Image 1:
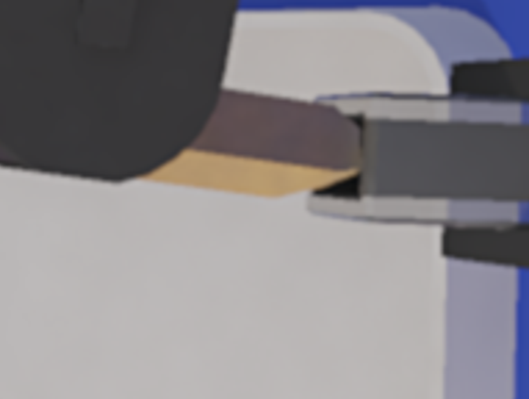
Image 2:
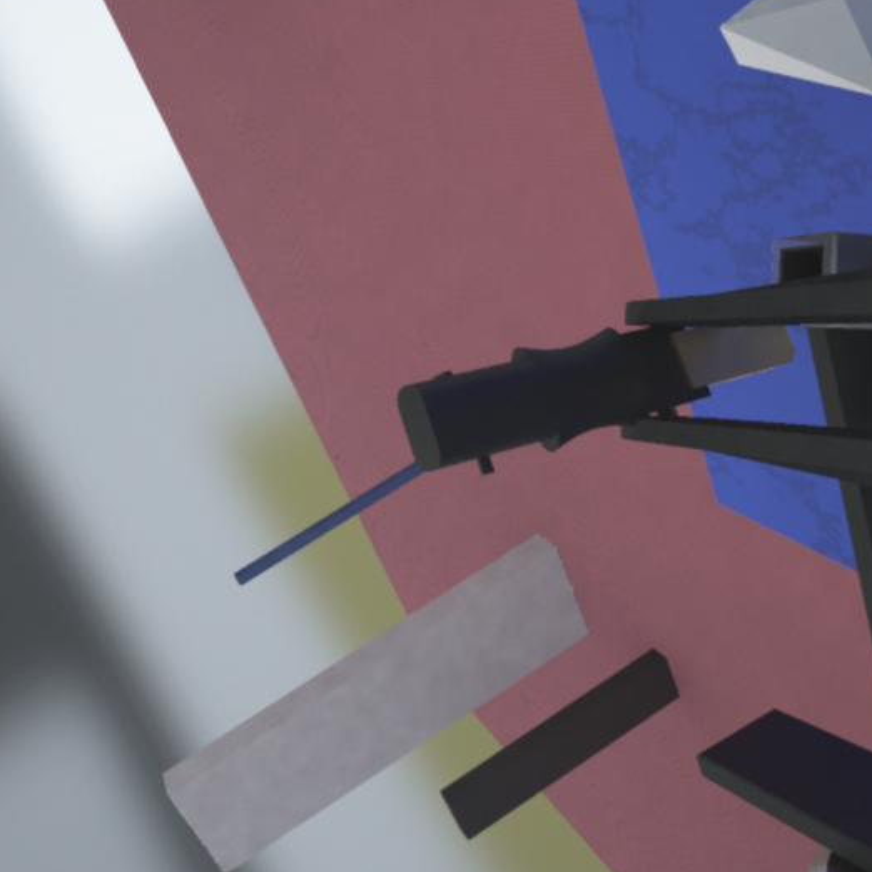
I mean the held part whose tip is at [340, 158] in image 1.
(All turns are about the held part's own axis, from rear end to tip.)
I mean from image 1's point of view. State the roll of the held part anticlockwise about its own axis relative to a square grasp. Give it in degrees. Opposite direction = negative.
18
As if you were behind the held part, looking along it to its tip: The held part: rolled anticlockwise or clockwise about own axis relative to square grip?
anticlockwise
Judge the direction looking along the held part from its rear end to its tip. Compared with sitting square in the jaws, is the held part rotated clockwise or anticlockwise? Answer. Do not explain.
anticlockwise
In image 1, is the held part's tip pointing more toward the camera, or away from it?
away
